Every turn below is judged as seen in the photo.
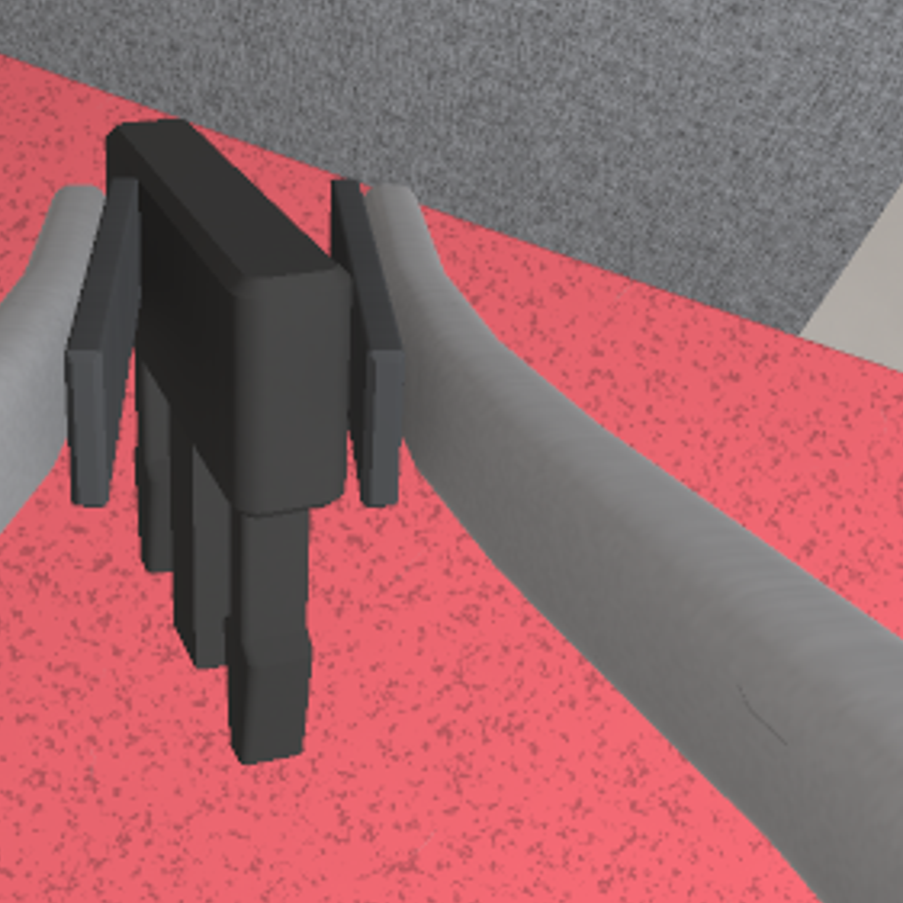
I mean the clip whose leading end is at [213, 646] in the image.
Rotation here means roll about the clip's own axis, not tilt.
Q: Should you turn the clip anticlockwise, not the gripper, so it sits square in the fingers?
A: no
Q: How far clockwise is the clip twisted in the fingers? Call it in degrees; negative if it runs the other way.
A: -17
